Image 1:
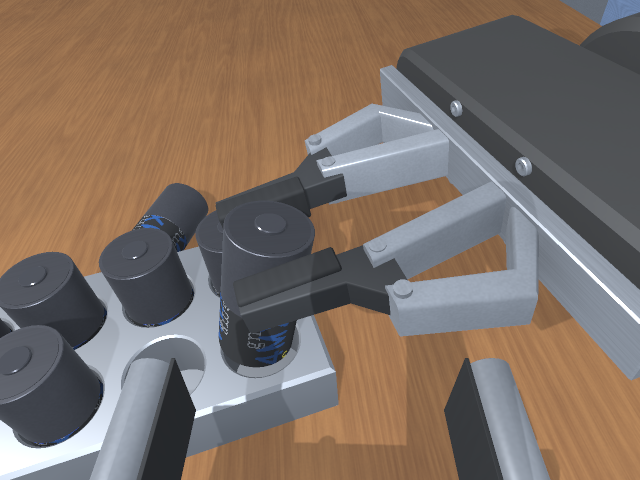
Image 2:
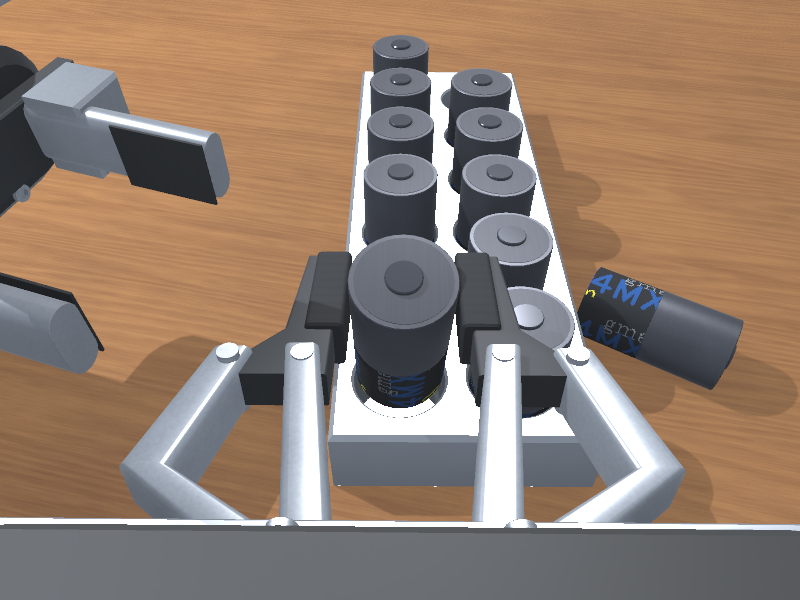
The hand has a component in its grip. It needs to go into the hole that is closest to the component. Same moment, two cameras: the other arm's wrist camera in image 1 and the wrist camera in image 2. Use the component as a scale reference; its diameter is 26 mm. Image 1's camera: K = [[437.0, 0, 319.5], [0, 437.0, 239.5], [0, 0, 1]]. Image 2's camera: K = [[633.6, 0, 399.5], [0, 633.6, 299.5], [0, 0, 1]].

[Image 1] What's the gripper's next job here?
Tilt the component's rear end 15 degrees to the left, pivoting on its leading end. Move the component 1.2 mm to the right. Then push it straight in.
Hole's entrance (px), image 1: (260, 340)
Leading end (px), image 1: (256, 336)
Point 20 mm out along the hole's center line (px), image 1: (250, 306)
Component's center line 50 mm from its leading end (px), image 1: (270, 225)
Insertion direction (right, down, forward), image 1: [0.07, 0.72, 0.69]
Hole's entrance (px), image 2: (399, 377)
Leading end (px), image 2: (399, 367)
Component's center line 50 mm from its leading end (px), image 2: (403, 279)
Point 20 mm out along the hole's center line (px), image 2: (400, 333)
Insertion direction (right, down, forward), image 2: [-0.01, 0.70, 0.71]
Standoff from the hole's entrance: 3.2 mm
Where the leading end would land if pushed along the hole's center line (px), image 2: (399, 374)
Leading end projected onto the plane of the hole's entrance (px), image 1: (257, 341)
